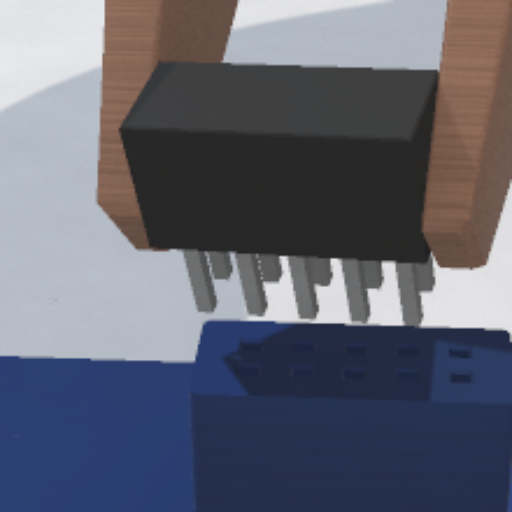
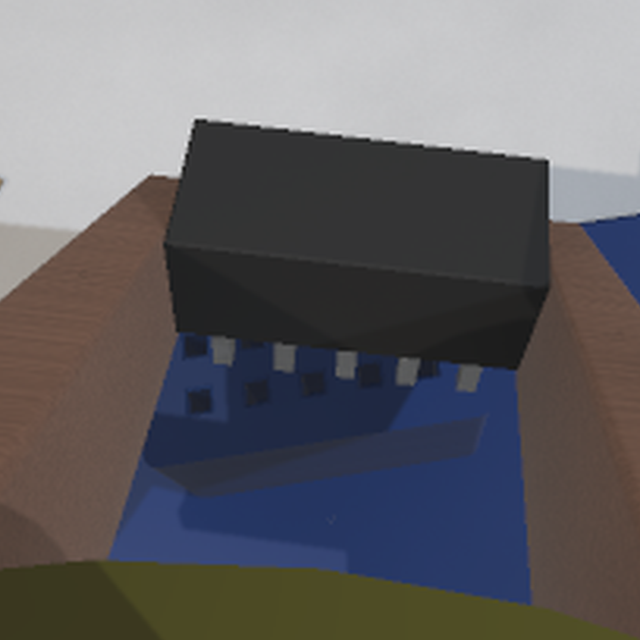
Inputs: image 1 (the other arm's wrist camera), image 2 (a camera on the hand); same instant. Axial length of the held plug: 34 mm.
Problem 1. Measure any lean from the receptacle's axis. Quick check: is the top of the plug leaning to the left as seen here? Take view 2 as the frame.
No.
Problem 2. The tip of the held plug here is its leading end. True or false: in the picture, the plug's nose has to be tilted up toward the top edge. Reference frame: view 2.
True
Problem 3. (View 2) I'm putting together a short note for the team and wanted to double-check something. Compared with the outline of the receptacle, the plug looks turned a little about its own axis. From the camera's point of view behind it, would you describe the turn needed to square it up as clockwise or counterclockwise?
Counterclockwise
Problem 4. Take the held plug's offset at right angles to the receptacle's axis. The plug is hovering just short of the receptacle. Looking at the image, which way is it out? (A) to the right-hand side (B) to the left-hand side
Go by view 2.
A
